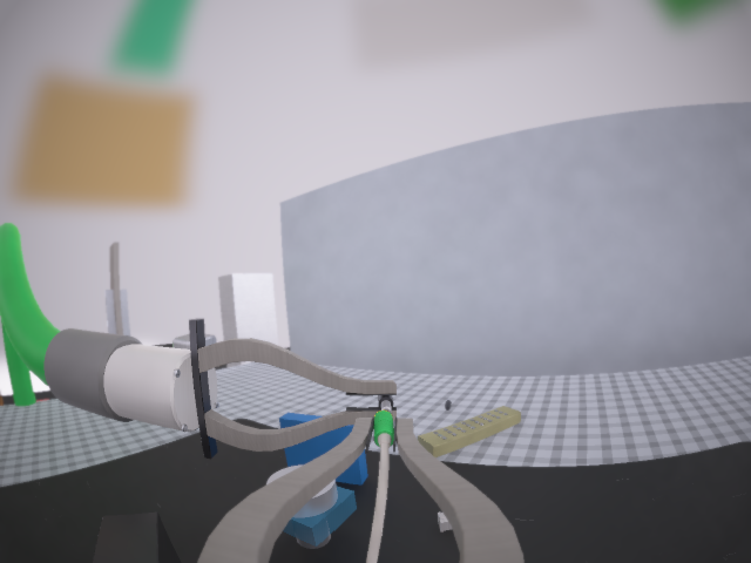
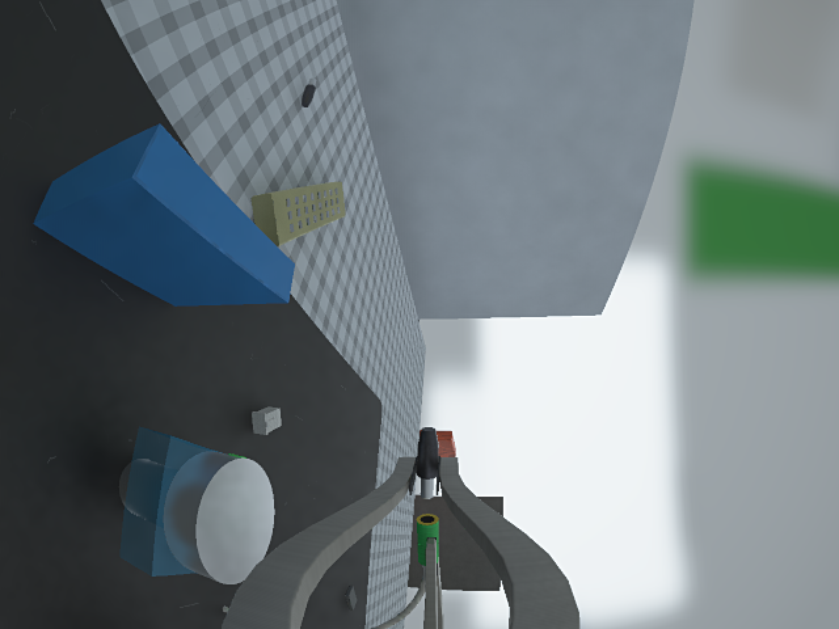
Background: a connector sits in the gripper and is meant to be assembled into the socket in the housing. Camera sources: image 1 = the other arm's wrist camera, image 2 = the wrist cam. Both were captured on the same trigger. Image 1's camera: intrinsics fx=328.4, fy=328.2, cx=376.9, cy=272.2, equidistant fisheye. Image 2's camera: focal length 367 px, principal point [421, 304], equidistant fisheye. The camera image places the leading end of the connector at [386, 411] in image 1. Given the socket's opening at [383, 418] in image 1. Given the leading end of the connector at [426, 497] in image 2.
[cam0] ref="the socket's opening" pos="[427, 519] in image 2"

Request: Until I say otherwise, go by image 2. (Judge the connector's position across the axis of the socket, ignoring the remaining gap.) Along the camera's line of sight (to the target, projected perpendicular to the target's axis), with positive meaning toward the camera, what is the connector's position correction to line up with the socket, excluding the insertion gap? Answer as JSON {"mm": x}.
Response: {"mm": 1.9}

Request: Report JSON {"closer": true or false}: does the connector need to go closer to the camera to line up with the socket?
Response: {"closer": true}

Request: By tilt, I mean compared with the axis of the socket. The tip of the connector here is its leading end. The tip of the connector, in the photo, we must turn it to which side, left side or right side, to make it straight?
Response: right

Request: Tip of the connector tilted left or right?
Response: Left
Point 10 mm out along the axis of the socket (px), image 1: [382, 411]
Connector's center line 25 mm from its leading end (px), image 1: [385, 395]
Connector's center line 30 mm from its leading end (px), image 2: [428, 433]
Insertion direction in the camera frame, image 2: [0.02, 1.00, -0.02]
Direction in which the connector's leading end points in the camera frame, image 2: [-0.02, 1.00, -0.02]
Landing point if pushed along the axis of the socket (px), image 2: [427, 517]
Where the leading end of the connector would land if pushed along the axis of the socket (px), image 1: [387, 419]

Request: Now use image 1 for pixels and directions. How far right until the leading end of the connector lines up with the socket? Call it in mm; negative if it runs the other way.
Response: -1.8

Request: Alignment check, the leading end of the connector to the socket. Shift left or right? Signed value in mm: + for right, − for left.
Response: -1.8
